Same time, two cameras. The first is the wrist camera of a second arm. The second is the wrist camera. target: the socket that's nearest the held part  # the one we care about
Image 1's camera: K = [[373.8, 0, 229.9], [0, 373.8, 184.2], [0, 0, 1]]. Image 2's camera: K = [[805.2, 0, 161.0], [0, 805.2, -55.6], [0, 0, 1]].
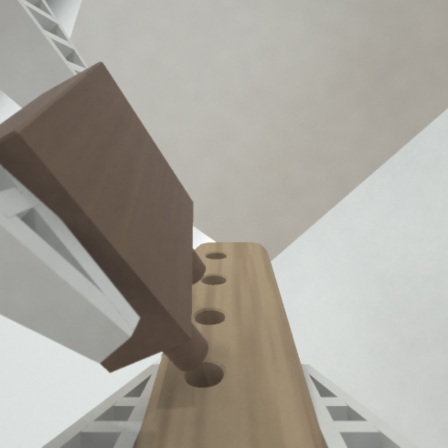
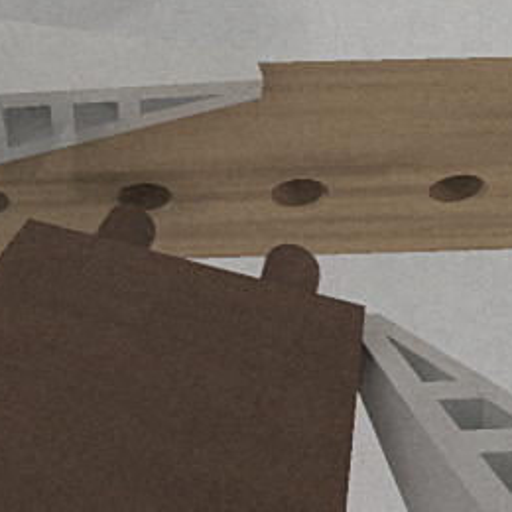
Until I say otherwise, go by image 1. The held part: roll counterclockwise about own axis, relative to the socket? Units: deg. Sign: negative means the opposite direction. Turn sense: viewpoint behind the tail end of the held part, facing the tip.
0
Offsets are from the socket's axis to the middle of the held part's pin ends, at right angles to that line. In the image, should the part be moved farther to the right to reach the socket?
Yes
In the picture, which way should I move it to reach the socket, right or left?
right
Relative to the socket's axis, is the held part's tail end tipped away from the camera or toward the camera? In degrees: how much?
toward, 19 deg
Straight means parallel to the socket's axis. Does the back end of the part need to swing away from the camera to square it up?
Yes
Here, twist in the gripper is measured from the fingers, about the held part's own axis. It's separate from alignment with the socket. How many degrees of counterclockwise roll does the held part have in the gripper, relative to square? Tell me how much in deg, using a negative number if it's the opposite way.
-5
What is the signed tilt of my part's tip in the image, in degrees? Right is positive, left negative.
28°
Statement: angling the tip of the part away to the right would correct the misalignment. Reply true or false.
false
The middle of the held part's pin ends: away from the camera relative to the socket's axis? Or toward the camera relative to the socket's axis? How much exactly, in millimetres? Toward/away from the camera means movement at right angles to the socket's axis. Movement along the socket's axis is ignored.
toward, 2 mm
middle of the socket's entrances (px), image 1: (207, 340)
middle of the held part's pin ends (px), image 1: (193, 310)
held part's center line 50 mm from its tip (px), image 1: (48, 125)
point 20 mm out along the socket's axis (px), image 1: (206, 260)
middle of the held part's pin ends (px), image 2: (210, 245)
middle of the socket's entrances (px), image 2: (220, 197)
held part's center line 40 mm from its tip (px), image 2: (108, 492)
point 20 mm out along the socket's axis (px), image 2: (234, 334)
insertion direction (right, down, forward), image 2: [-0.04, -0.67, 0.74]
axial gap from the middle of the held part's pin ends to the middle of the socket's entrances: 9 mm
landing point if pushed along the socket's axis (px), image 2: (205, 188)
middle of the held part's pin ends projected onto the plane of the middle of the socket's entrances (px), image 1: (194, 346)
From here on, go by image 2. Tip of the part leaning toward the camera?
No
